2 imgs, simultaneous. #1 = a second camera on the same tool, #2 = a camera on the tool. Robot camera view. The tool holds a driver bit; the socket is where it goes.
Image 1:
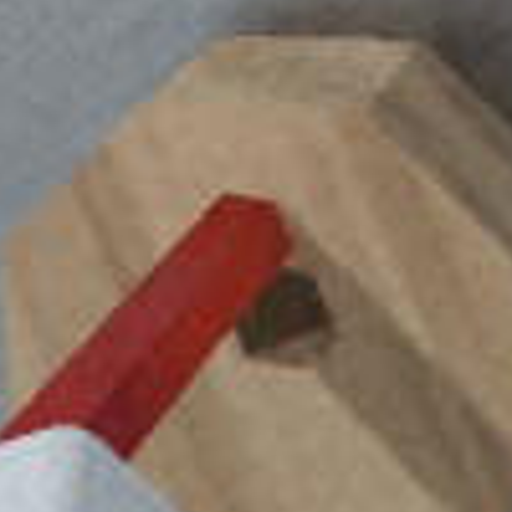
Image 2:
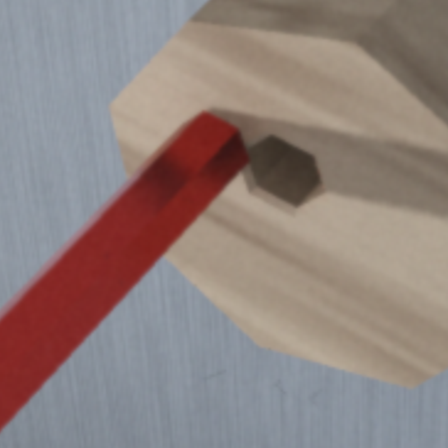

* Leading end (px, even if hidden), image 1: (245, 237)
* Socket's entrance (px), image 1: (278, 321)
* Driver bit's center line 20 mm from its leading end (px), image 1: (163, 334)
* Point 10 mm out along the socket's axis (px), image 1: (241, 372)
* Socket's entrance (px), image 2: (281, 175)
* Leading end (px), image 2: (218, 140)
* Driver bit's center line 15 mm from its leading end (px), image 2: (120, 242)
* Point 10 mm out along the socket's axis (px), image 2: (219, 244)
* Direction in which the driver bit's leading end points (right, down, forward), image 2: [0.66, -0.56, 0.51]
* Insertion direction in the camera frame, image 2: [0.65, -0.56, 0.51]
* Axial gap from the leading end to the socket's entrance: 0.2 mm
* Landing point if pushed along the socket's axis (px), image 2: (219, 138)
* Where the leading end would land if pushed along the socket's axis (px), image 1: (246, 236)

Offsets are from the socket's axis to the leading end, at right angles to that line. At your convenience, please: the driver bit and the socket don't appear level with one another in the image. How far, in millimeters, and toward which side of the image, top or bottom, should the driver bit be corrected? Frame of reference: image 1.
Toward the bottom, 5.6 mm

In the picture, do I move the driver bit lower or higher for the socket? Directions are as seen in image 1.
Move it lower in the picture.

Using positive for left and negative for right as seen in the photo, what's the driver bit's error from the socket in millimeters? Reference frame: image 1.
+2.3 mm

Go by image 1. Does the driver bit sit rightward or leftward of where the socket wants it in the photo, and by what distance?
Leftward, 2.3 mm

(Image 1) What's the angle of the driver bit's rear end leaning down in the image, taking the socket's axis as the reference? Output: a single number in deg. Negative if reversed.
-0.3

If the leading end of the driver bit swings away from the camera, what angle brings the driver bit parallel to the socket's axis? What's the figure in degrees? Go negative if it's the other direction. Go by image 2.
0.1

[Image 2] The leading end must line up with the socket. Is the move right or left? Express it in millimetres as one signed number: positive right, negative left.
5.9
